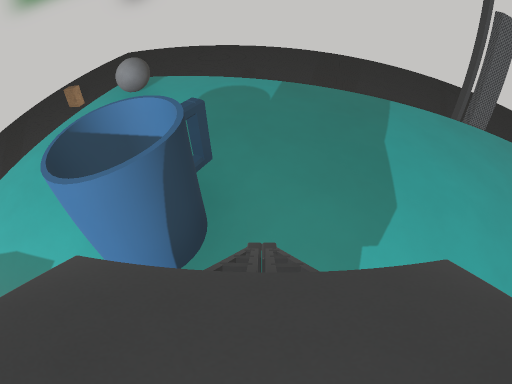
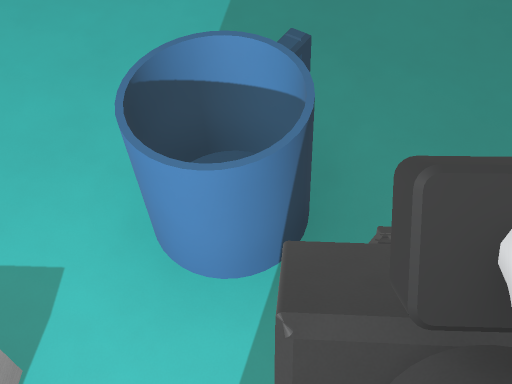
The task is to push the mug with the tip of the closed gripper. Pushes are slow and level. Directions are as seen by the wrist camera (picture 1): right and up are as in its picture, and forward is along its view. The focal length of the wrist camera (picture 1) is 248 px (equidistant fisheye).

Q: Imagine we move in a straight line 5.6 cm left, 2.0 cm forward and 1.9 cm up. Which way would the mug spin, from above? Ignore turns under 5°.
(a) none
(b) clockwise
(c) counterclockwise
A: a

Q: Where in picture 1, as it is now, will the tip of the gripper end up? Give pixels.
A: (173, 218)

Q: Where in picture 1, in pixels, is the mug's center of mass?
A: (142, 189)
